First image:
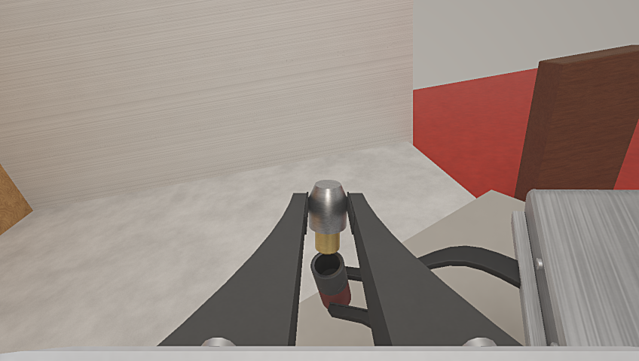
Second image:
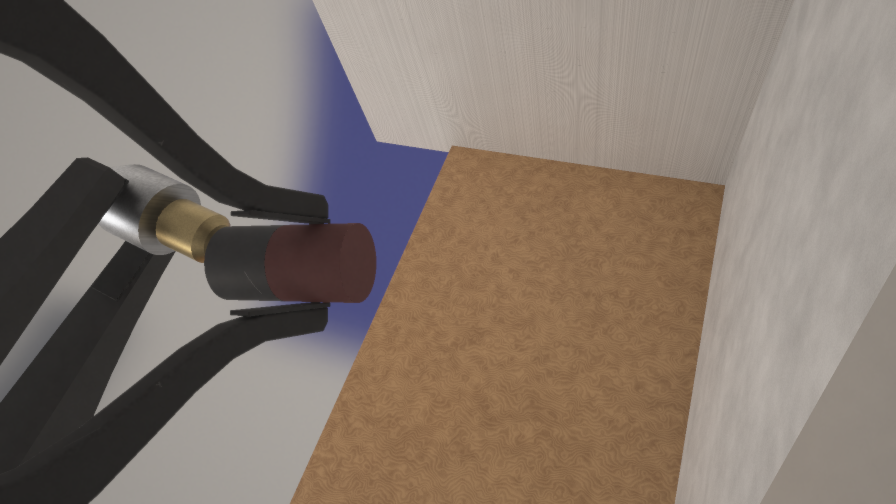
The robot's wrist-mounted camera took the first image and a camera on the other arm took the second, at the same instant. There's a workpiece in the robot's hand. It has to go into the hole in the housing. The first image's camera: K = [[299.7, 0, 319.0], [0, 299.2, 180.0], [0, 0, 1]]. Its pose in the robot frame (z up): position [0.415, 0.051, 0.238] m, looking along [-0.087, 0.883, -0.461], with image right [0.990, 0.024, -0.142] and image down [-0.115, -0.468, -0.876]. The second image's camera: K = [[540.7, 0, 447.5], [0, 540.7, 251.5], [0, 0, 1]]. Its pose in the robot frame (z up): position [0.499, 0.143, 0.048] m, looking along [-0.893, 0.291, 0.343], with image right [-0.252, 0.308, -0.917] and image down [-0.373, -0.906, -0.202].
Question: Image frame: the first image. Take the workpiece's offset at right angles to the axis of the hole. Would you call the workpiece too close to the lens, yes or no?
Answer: No

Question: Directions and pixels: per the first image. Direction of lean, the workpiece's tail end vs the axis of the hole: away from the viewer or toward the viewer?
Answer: away

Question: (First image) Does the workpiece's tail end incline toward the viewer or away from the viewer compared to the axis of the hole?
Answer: away

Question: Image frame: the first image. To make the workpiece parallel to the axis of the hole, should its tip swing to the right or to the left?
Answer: right

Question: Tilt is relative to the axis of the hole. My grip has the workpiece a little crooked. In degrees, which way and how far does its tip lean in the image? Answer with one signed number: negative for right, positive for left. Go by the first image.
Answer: 13.4°

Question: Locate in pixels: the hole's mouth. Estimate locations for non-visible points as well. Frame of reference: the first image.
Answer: (327, 263)

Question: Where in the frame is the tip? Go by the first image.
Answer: (327, 250)

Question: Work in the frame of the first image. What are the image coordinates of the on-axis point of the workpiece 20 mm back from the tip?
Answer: (327, 213)

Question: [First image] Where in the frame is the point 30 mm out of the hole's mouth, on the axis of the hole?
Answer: (315, 223)

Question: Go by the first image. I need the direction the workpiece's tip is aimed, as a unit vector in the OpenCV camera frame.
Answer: [0.00, 0.94, 0.34]

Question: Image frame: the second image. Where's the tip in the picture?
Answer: (217, 241)

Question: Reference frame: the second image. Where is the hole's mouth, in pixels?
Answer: (231, 263)

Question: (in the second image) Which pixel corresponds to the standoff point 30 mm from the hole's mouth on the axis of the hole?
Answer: (128, 263)

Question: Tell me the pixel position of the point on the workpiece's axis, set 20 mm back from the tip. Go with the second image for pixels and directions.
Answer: (152, 210)

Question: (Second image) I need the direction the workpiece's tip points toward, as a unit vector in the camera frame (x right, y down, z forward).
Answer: [0.89, 0.38, -0.25]

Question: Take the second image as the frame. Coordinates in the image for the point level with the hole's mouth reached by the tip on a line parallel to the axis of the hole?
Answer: (233, 241)

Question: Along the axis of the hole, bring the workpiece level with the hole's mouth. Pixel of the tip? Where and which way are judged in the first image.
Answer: (328, 255)

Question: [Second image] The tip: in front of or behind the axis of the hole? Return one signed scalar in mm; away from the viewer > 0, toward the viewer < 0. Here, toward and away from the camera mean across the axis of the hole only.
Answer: 1.0

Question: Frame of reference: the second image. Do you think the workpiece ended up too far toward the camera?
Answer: No
